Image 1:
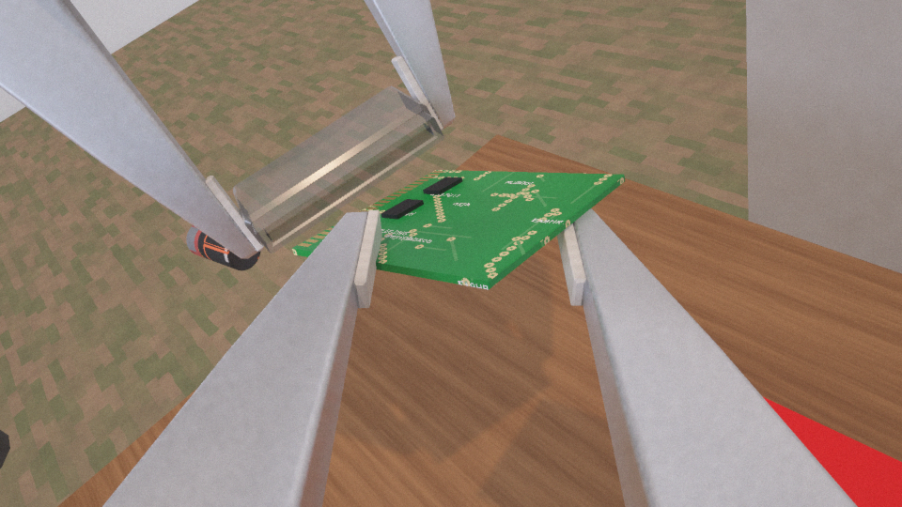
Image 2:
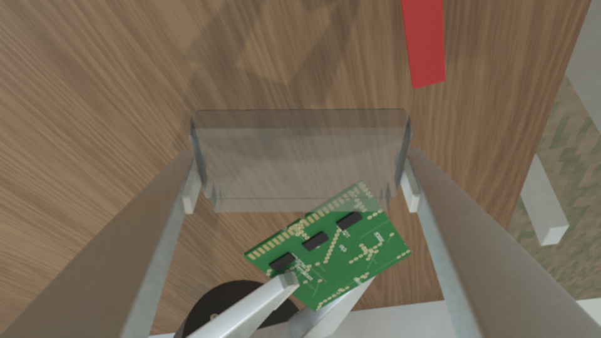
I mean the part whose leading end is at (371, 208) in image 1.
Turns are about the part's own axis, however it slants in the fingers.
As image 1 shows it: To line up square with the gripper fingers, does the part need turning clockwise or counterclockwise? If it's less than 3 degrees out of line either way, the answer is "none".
clockwise
